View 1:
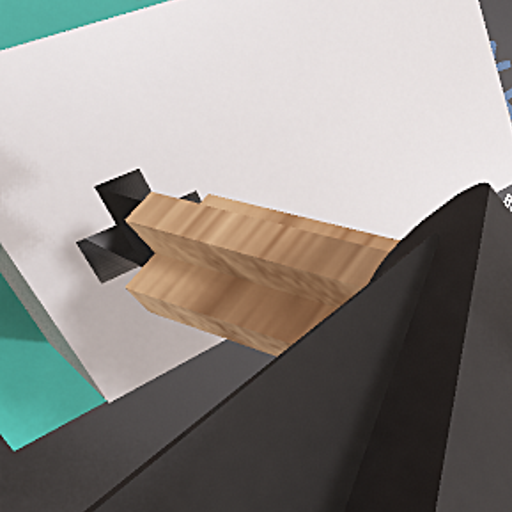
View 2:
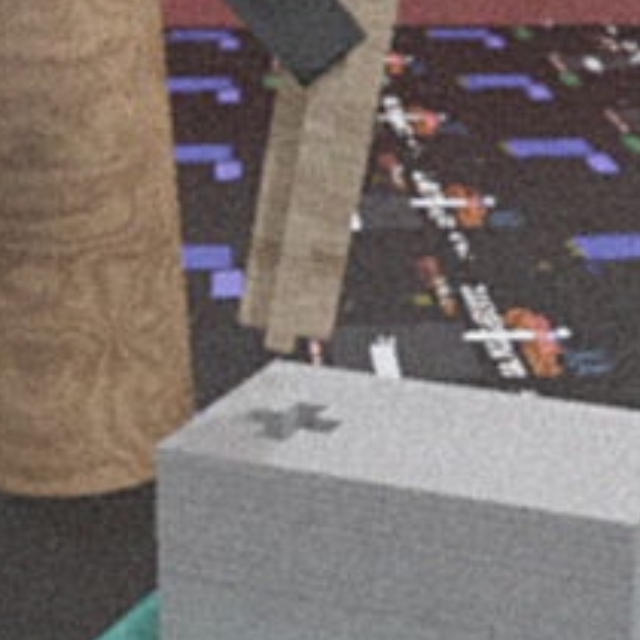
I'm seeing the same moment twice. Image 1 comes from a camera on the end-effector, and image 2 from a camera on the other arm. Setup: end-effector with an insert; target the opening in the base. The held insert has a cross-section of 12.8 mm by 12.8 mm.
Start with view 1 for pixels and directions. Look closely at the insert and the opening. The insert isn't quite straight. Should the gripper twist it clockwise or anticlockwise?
clockwise
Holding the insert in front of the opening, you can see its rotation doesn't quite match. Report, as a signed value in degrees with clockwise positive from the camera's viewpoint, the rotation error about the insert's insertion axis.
-18 degrees
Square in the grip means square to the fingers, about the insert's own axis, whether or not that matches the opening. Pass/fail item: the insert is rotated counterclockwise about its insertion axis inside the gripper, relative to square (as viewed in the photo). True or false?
True
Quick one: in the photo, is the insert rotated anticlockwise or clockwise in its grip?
It's rotated anticlockwise in its grip.
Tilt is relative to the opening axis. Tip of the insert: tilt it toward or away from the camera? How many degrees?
Away, 20°
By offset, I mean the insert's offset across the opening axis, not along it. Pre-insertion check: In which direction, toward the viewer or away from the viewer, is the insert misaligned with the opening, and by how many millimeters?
Toward the viewer, 1 mm
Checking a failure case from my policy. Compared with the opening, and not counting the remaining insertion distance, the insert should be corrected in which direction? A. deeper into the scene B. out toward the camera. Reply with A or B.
A
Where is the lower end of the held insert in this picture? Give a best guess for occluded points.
(173, 250)
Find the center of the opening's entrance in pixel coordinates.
(150, 236)
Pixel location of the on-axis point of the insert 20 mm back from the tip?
(321, 294)
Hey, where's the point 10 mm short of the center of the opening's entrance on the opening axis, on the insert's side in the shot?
(178, 247)
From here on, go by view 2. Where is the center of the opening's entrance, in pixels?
(291, 420)
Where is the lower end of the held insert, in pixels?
(284, 328)
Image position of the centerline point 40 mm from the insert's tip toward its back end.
(330, 84)
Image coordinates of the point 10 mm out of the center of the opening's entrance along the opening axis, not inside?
(291, 353)
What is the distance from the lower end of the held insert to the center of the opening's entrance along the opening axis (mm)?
13 mm
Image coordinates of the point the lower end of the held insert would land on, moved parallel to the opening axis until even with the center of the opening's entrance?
(285, 417)
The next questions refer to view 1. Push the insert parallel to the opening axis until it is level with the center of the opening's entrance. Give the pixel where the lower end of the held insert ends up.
(135, 234)
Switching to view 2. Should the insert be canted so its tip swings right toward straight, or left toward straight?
Right
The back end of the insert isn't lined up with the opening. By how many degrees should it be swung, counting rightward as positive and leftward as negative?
-9°
